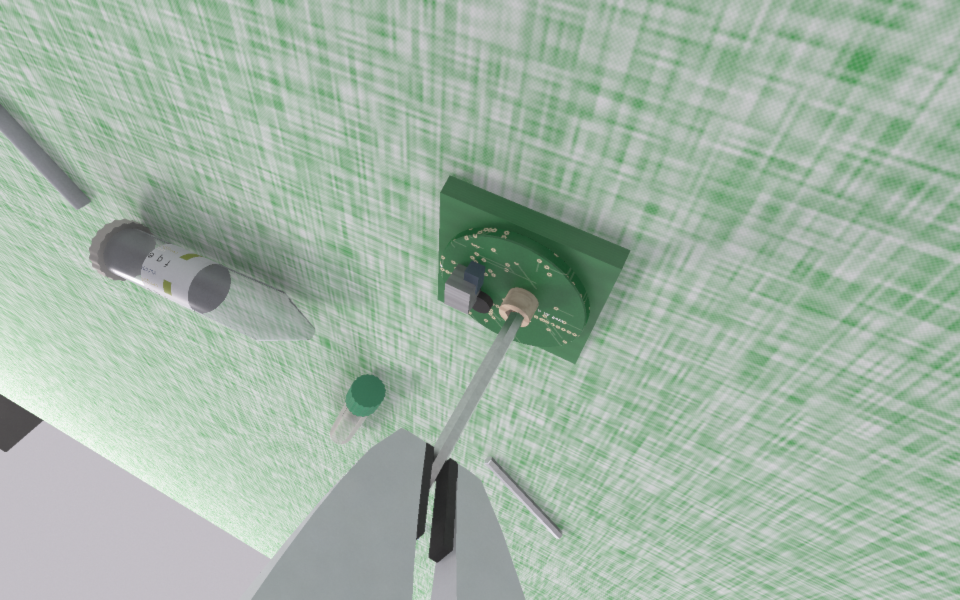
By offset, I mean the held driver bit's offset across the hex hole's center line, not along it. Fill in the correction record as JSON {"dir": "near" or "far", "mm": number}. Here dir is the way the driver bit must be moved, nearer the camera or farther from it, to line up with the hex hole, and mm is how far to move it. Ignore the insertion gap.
{"dir": "far", "mm": 3}
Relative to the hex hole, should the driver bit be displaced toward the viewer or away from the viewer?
Away from the viewer
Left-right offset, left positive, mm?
-1 mm
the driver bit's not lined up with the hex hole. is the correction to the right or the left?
to the left
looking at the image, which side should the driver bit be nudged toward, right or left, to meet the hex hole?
left
